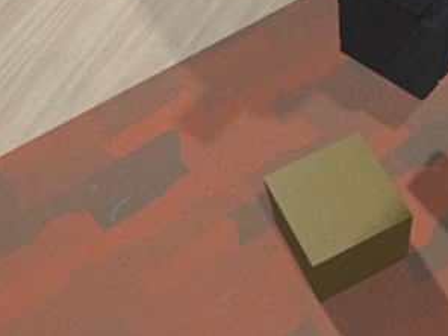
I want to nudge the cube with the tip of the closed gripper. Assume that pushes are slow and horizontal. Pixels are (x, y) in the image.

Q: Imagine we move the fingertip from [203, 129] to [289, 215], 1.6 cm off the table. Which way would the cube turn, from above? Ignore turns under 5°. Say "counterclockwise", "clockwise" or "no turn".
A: counterclockwise
